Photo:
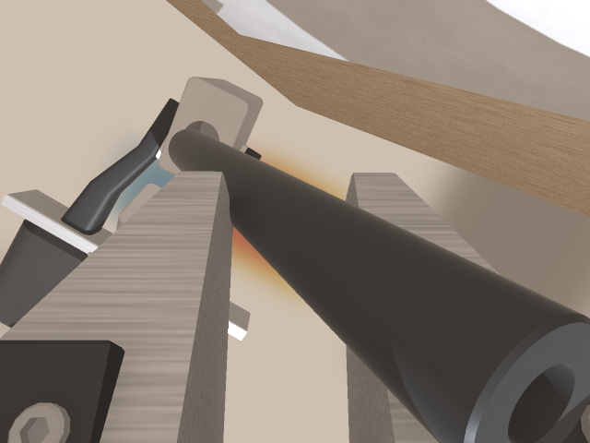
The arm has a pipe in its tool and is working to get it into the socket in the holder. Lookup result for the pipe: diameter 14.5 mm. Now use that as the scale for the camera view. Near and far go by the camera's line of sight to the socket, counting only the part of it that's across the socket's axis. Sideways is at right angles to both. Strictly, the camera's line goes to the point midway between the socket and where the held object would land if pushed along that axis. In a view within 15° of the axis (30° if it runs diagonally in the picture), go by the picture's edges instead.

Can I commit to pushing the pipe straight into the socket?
Not yet. Swing the pipe's back end 11.8 deg up in the image and 24.5 deg away from the camera, pivoting on its tip. Move the pipe 1.5 mm up in the image and 1.6 mm away from the camera. Then slide it straight in.

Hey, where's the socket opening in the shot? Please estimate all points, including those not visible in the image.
(201,139)

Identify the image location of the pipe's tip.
(189,149)

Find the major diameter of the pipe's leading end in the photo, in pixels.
42 px

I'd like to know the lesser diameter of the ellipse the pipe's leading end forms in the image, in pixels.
41 px

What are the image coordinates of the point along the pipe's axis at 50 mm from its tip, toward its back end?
(230,179)

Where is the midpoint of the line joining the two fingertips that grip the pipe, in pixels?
(287,194)

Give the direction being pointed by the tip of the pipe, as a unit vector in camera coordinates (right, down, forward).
[-0.42, -0.30, 0.86]

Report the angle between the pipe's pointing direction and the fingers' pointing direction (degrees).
47.8 deg

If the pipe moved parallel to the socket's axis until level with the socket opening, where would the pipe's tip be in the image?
(206,141)
